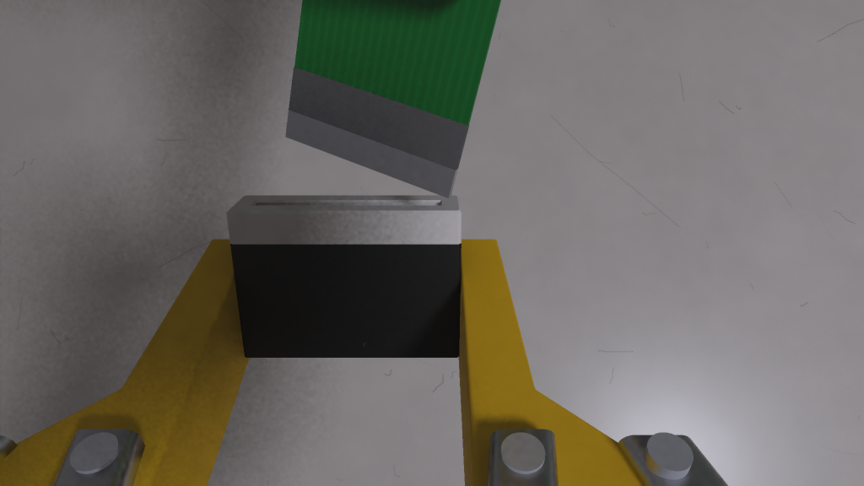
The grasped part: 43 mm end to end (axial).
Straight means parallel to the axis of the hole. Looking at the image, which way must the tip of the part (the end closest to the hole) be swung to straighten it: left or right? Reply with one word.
right
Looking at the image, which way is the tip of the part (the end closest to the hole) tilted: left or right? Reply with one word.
left
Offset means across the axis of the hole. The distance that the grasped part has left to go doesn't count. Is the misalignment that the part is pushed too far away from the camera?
No
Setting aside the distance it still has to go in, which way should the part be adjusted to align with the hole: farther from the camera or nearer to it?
Farther
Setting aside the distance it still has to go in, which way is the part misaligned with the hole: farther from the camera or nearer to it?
Nearer
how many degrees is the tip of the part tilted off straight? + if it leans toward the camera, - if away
-7.4°
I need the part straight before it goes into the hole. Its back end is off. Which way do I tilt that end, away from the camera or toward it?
Away from the camera.
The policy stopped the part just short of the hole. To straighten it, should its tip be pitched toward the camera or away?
Its tip should be pitched toward the camera.
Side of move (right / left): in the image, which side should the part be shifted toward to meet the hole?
Left
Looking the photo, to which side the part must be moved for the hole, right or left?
Left
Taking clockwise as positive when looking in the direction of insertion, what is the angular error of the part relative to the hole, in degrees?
23.2°
